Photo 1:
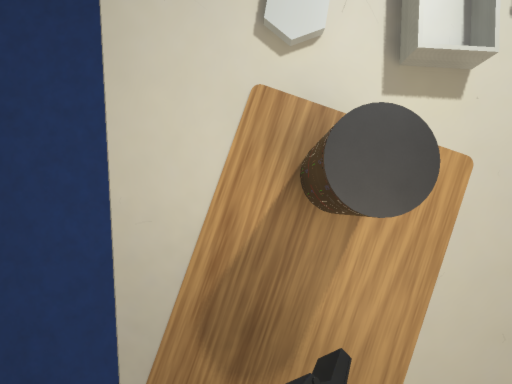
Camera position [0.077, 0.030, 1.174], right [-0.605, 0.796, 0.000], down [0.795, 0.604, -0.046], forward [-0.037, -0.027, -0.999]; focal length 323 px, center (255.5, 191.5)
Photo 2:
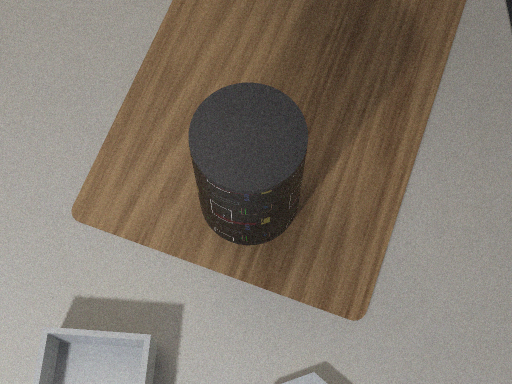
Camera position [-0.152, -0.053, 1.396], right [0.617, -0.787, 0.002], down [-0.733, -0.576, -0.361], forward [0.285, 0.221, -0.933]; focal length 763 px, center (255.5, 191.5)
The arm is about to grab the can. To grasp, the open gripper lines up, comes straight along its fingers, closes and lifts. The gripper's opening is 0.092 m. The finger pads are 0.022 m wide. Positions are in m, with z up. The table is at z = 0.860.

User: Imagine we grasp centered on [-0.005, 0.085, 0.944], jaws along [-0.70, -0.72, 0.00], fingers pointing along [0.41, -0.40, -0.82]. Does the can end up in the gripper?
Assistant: Yes
